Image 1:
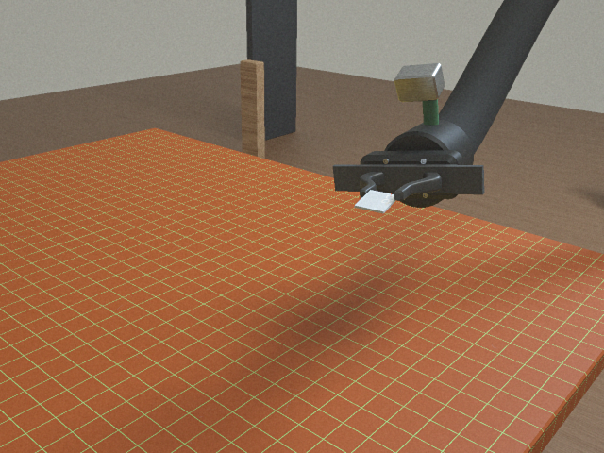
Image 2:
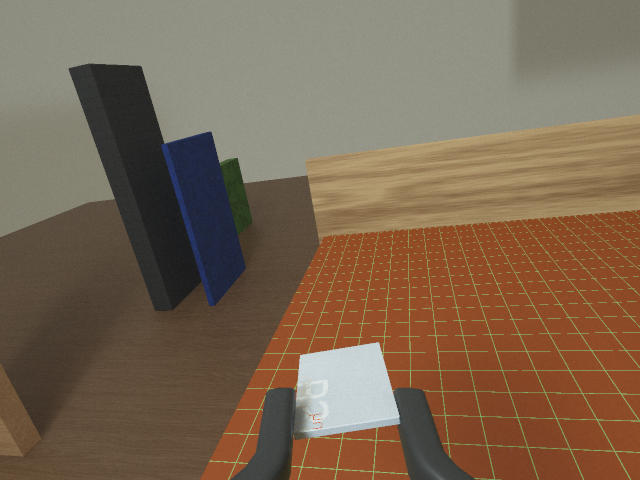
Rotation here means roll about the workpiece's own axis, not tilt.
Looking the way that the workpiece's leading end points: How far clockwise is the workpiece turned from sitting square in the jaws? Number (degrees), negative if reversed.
-10

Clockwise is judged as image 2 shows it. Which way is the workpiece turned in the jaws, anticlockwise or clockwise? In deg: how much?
10° anticlockwise

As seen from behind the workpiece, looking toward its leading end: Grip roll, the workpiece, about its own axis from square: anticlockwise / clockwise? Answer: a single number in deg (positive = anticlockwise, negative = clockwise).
10
